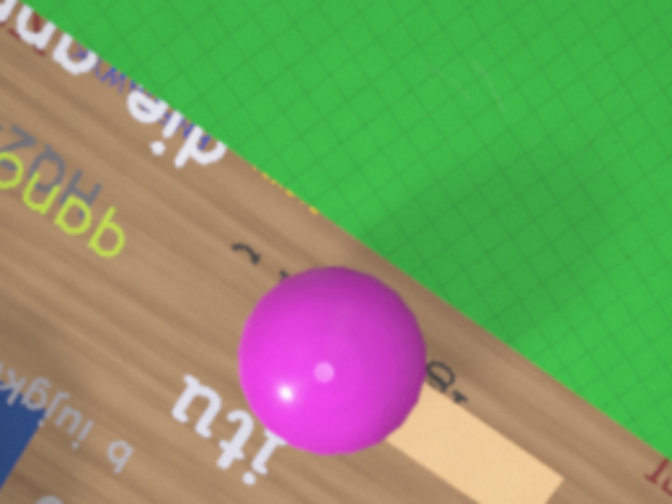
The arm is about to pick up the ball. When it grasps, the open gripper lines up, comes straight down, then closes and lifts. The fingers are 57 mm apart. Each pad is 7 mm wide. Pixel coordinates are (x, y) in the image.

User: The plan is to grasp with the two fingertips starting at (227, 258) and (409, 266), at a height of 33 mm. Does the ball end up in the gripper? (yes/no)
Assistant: no
